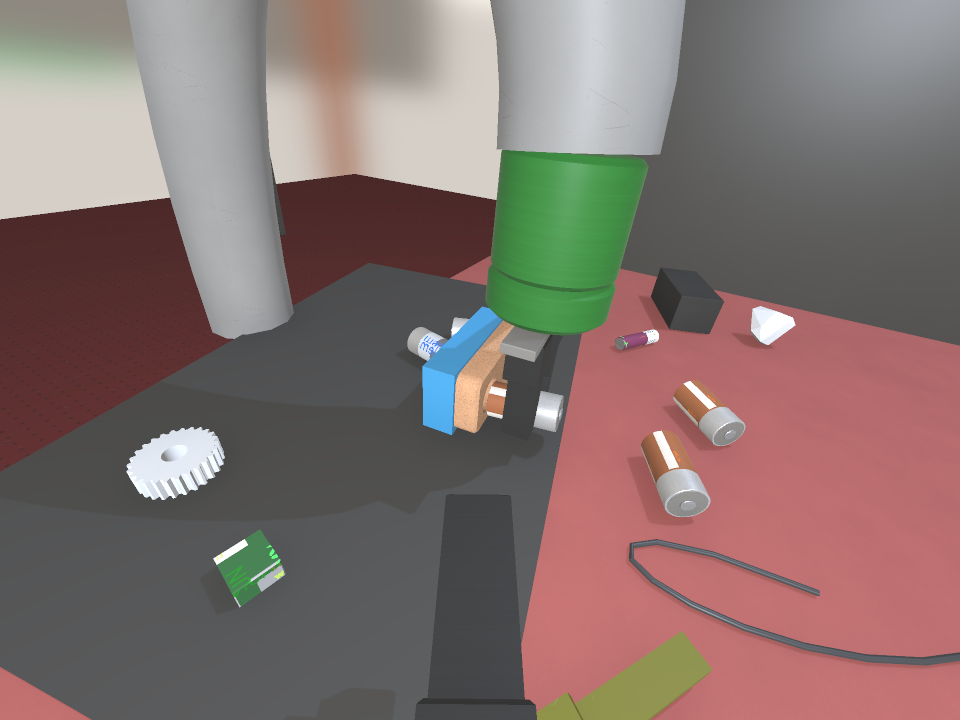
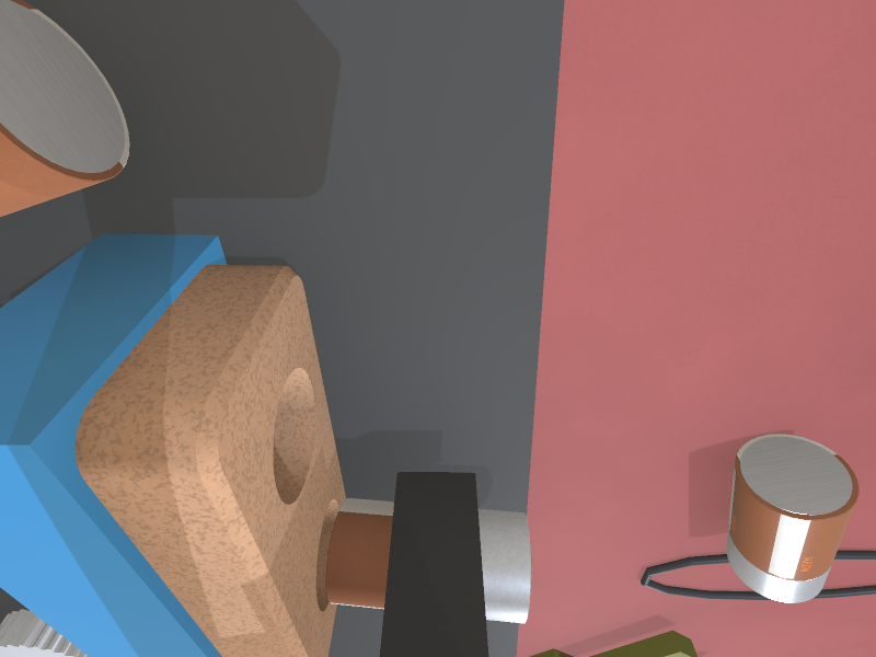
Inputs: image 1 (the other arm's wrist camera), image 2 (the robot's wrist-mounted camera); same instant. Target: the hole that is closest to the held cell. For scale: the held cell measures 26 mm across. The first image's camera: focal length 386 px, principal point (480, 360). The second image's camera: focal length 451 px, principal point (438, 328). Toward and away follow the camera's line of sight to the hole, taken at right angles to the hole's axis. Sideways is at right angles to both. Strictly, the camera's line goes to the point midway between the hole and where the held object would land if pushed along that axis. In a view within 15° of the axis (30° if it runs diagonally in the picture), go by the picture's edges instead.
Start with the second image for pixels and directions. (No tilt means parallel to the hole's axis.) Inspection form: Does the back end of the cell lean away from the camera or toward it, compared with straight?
The back end leans 2.8° toward the camera.
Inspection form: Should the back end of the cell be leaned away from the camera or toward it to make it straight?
The back end should be leaned 2.8° away from the camera.
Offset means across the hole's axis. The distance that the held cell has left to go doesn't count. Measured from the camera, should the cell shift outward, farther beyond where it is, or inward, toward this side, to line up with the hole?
Inward
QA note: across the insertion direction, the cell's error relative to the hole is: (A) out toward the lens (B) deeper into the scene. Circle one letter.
B
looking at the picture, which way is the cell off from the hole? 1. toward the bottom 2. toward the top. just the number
2
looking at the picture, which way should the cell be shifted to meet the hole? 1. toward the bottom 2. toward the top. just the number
1
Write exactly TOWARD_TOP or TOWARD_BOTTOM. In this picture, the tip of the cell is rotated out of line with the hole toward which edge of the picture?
TOWARD_TOP
